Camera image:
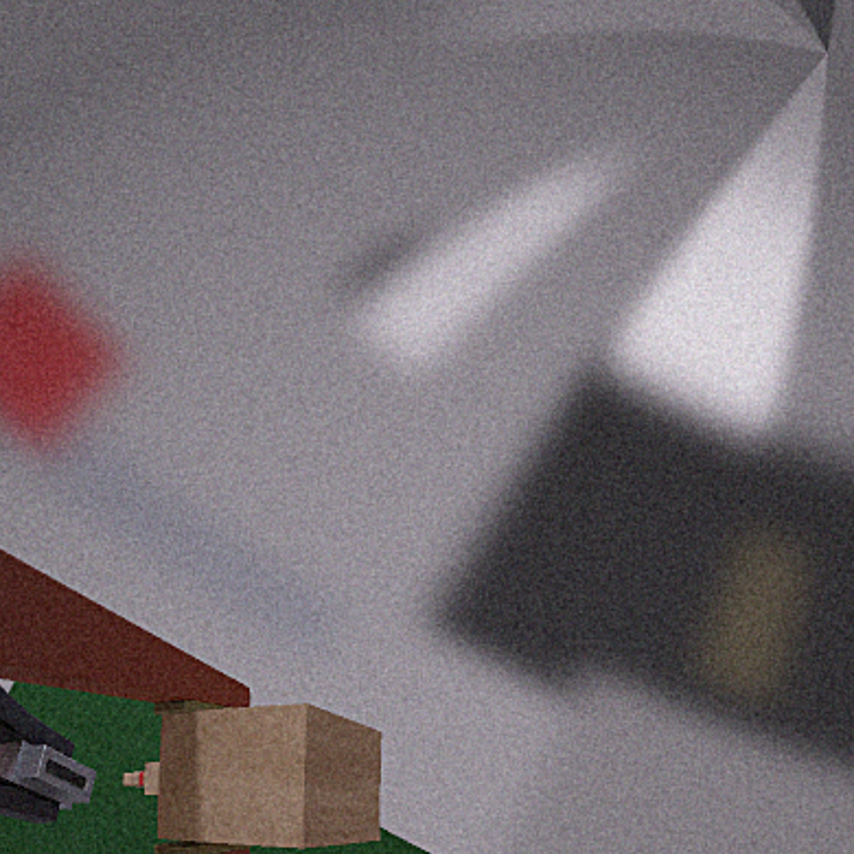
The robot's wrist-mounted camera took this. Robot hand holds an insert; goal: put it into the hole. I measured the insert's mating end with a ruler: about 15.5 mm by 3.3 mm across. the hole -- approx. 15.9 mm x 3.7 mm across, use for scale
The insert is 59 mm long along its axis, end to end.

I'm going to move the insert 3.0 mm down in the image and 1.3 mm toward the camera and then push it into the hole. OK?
Not yet. That move goes the wrong way. Turn the insert 16.5° clockwise, as seen from its rear end. Shift the insert 3.0 mm up in the image and 1.3 mm toward the camera. Then push it straight in.

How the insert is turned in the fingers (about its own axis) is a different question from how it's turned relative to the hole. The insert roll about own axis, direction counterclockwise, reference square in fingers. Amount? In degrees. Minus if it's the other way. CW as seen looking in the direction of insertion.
-3.5

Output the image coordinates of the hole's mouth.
[68, 774]

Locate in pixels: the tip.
[143, 780]

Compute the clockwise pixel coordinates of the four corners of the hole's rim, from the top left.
[50, 758], [88, 777], [85, 789], [46, 770]

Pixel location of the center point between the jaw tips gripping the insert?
[236, 779]

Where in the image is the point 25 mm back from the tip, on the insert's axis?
[217, 781]

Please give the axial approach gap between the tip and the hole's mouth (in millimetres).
30.9

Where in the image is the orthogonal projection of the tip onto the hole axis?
[139, 769]

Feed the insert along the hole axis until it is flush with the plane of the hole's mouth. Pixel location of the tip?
[71, 784]

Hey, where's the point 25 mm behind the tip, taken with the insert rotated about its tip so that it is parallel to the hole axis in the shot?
[218, 777]
